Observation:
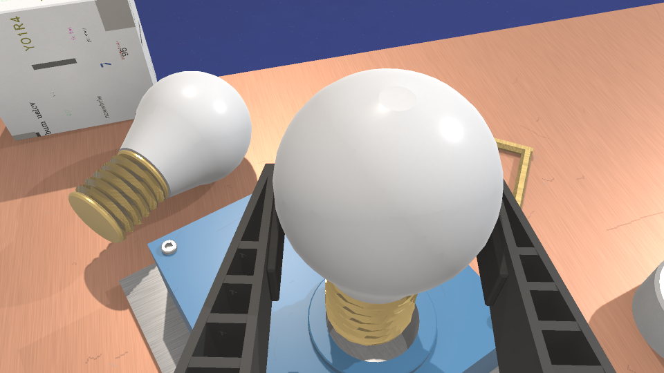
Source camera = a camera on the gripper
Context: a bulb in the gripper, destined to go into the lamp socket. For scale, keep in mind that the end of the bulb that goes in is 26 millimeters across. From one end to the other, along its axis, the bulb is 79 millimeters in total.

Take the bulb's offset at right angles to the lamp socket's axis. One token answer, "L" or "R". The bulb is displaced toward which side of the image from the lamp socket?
L
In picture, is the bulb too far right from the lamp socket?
No
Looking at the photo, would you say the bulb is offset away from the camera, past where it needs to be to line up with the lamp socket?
Yes
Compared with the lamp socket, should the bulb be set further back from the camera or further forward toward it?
Further forward
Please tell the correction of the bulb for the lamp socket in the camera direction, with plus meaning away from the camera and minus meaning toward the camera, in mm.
-1.6 mm
